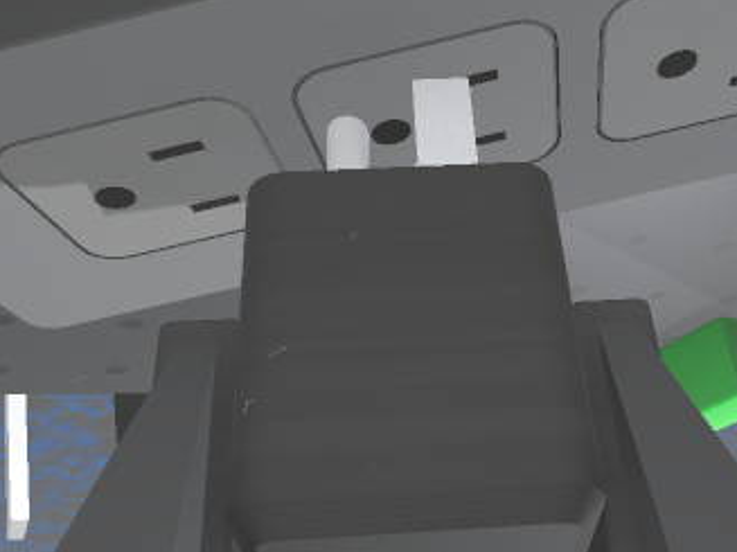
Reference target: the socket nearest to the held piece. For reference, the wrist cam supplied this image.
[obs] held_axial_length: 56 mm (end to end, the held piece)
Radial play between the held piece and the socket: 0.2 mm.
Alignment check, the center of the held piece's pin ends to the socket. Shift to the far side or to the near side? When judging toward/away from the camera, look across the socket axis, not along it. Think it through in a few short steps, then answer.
Leading end at (397,126), socket at (436,121)
Gap along the axis ≈ 3.9 mm
Pushed straight in, it lands at (391,99)
Its miss has a component of 30.8 px to the near side
Scale that way ≈ 5.04 px/mm
Offset = 30.8 / 5.04 = 6.1 mm
Final answer: far side
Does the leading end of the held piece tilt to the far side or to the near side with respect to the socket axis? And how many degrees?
12 deg to the far side
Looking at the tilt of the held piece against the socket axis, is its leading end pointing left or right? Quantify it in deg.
5 deg right
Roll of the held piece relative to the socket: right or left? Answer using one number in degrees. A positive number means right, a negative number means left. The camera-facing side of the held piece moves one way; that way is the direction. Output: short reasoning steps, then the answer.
Across its leading end, its midline runs from (327,129) to (465,123)
Matched to the socket, that would run from (330,138) to (465,115)
So it's rolled about 10° right
Final answer: 10
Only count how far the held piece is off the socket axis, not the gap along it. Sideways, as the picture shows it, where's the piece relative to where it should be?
Too far left
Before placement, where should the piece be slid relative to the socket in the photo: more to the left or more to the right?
It should be slid more to the right.
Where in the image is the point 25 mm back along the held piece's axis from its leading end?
(406,293)
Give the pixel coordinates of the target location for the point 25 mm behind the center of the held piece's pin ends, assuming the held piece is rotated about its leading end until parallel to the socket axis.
(434,315)
